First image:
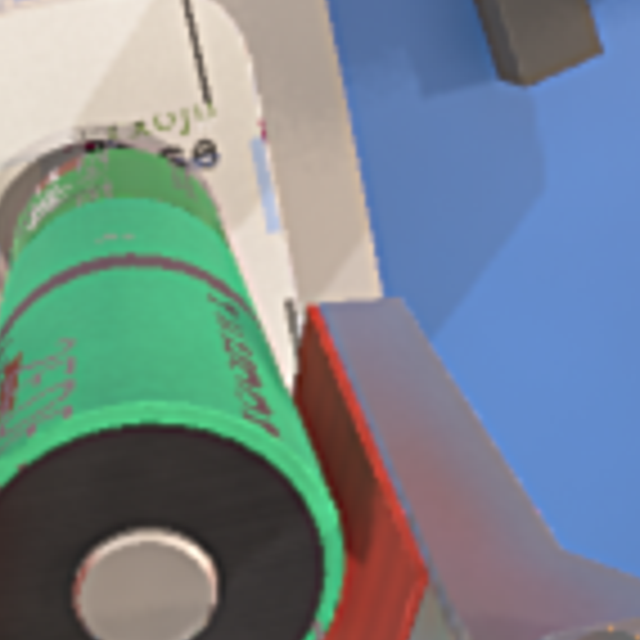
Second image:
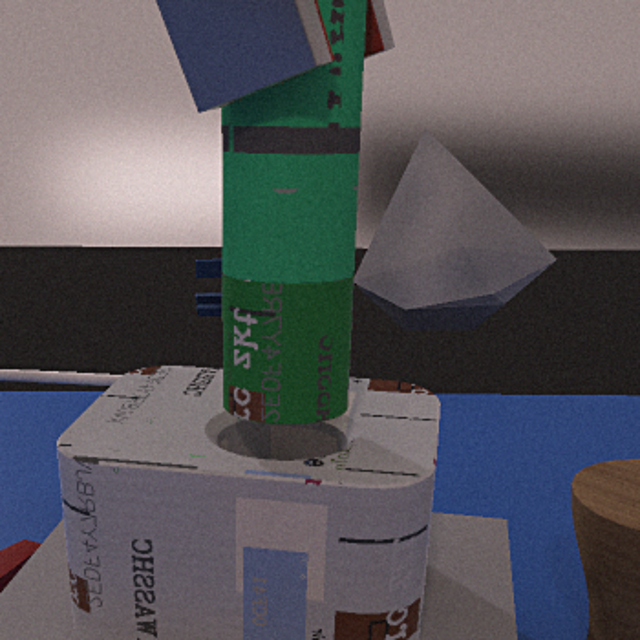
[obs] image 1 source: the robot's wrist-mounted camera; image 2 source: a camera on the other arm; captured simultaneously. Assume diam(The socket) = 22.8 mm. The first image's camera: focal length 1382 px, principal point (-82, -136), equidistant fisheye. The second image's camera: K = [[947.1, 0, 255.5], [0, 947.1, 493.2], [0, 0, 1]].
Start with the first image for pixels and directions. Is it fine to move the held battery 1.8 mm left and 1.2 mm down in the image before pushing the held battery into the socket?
Not yet. Tilt the held battery's back end 4° right, pivoting on its tip. Then make that move, and slide it straight in.
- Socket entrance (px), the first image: (97, 250)
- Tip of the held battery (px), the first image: (118, 249)
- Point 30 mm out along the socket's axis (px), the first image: (123, 333)
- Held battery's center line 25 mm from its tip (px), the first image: (125, 326)
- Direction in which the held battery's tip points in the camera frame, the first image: [0.12, 0.02, 0.99]
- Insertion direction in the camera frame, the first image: [0.05, 0.04, 1.00]
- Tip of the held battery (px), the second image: (285, 407)
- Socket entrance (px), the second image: (282, 429)
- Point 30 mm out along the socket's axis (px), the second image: (285, 253)
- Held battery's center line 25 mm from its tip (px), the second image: (288, 255)
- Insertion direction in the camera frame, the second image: [0.00, 0.90, 0.44]
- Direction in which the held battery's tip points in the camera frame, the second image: [-0.01, 0.93, 0.37]
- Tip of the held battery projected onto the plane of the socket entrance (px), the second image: (284, 433)
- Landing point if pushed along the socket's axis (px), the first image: (114, 239)
